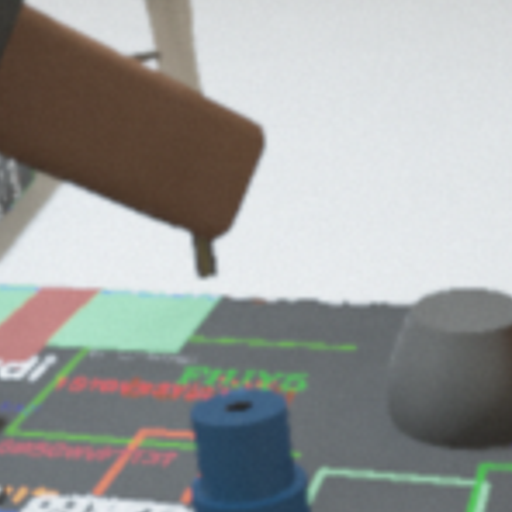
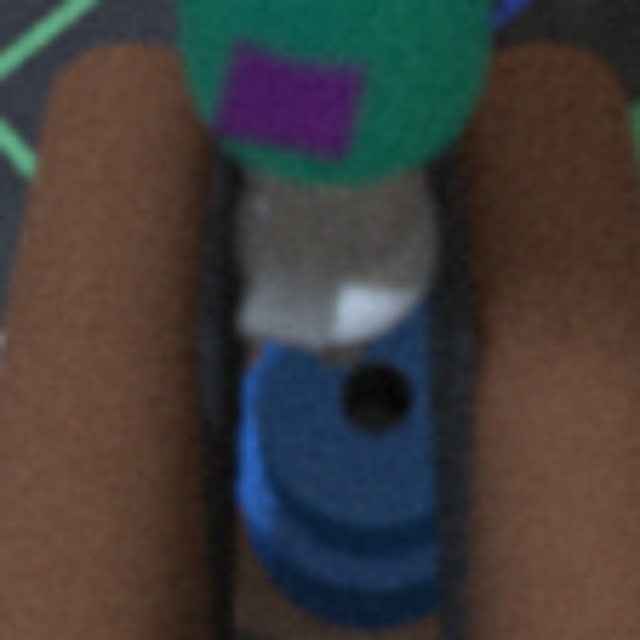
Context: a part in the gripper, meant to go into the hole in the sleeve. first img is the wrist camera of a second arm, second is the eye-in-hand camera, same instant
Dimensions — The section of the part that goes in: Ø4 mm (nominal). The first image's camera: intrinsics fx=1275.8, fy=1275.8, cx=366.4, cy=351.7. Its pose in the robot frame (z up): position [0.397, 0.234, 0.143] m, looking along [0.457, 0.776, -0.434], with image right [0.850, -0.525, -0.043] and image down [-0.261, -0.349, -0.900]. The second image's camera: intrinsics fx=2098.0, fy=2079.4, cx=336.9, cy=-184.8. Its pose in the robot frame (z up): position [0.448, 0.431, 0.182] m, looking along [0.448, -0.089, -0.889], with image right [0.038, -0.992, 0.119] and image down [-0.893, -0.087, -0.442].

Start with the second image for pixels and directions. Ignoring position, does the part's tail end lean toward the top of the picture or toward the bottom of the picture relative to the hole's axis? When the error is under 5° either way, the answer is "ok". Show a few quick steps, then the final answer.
Leading end at (338, 332)
30 mm back along its center line: (336, 171)
If it were straight, that would be at (338, 165)
The difference has a component of 5.8 px toward the bottom of the picture
At about 21.56 px/mm, that's 5.8 / 21.56 = 0.3 mm
Its tail end leans asin(0.3 / 30) = 1° that way, so its leading end points toward the top of the picture
Final answer: ok
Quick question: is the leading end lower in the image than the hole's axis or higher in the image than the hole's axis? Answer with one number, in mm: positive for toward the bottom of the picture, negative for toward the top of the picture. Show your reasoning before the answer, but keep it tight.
Leading end at (338, 332), hole at (376, 397)
Gap along the axis ≈ 23.2 mm
Pushed straight in, it lands at (338, 418)
Its miss has a component of 21.1 px toward the bottom of the picture
Scale that way ≈ 15.08 px/mm
Offset = 21.1 / 15.08 = 1.4 mm
Final answer: 1.4
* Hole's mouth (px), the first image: (238, 406)
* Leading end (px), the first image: (207, 276)
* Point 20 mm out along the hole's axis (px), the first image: (224, 295)
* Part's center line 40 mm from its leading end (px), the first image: (172, 31)
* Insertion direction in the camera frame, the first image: [0.09, 0.94, 0.33]
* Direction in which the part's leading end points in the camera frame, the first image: [0.10, 0.94, 0.33]
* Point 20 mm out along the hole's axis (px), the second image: (381, 322)
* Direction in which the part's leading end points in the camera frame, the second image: [0.00, 0.46, 0.89]
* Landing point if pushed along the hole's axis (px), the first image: (224, 405)
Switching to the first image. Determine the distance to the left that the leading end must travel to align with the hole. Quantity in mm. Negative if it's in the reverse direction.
-2.3
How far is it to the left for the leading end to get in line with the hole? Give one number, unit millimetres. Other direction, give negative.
-2.3
